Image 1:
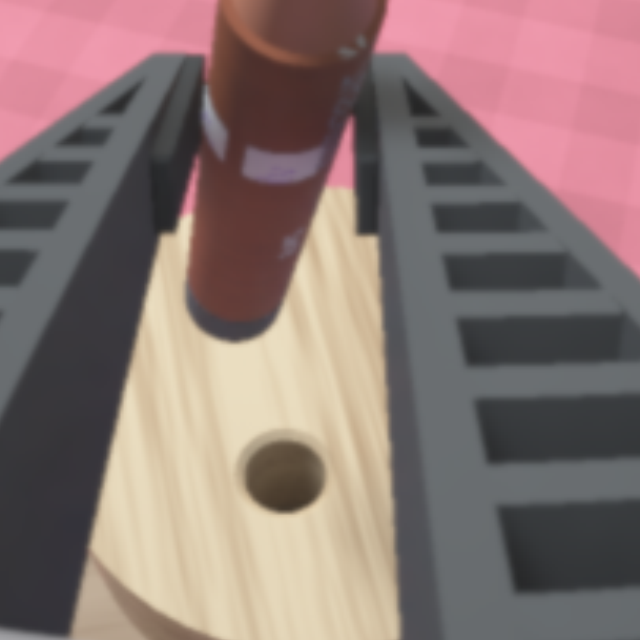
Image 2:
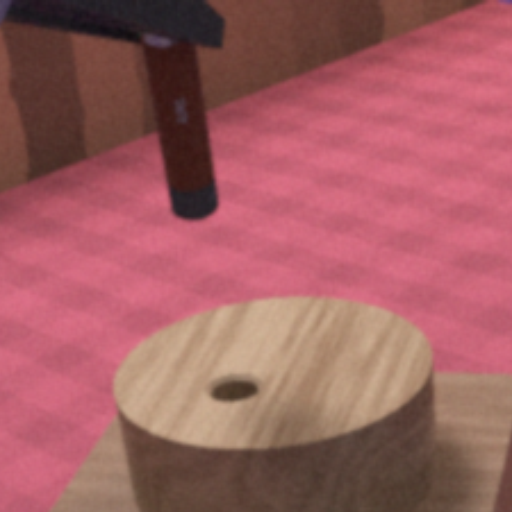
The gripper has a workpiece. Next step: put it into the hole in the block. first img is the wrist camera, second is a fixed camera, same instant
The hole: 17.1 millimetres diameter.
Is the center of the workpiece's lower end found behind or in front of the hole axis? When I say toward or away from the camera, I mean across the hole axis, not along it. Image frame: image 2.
behind
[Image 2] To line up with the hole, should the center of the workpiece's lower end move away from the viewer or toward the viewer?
toward
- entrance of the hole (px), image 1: (284, 472)
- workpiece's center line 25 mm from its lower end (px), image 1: (245, 242)
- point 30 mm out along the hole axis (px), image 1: (279, 405)
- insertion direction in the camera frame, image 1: [0.00, 0.70, 0.72]
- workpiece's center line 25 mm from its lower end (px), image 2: (185, 143)
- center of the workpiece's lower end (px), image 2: (195, 207)
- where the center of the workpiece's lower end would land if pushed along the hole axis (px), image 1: (255, 468)
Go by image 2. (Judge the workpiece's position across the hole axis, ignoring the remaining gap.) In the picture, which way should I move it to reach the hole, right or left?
right
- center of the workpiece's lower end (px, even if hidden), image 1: (233, 297)
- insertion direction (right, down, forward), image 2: [0.09, 0.82, 0.57]
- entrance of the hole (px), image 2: (234, 387)
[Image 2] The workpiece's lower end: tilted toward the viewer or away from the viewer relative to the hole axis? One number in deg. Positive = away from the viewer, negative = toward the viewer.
17
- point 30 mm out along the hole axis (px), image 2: (223, 309)
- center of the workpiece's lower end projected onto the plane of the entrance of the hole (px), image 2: (220, 383)
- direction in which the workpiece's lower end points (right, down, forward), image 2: [0.07, 0.62, 0.78]
